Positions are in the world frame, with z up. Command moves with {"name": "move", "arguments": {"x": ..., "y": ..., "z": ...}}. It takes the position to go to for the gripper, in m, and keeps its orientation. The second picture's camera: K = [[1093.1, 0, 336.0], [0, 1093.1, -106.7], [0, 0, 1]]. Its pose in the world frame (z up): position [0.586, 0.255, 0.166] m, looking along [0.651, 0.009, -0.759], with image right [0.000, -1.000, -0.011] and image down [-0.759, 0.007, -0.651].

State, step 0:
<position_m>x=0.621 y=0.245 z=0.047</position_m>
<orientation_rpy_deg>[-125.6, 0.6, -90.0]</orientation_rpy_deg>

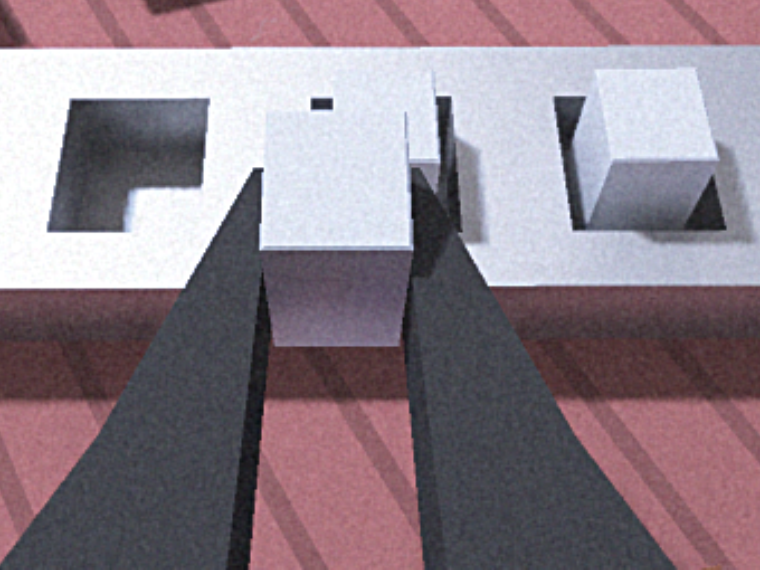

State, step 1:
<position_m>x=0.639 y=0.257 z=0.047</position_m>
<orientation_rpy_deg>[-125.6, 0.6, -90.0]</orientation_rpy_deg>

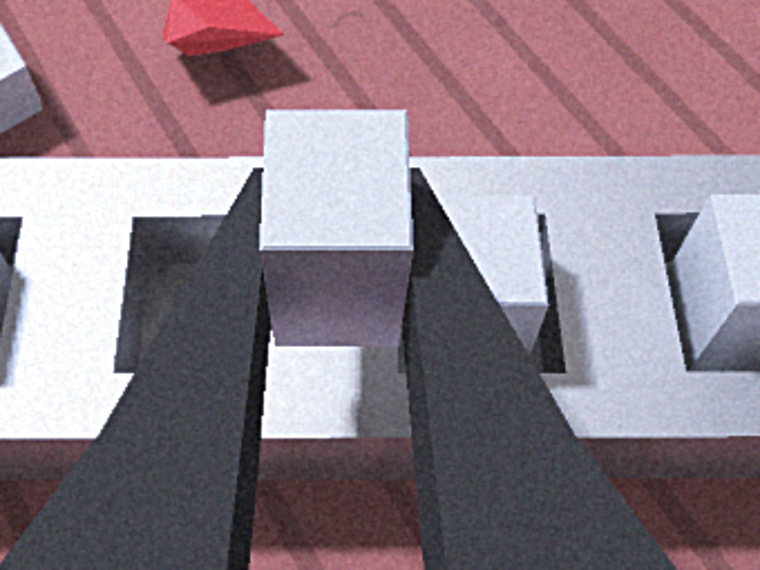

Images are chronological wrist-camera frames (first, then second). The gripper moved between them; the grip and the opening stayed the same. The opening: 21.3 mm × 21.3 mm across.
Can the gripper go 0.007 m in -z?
{"name": "move", "arguments": {"x": 0.639, "y": 0.257, "z": 0.040}}
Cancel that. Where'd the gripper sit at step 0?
x=0.621 y=0.245 z=0.047
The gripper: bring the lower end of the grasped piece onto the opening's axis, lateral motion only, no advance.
{"name": "move", "arguments": {"x": 0.645, "y": 0.275, "z": 0.047}}
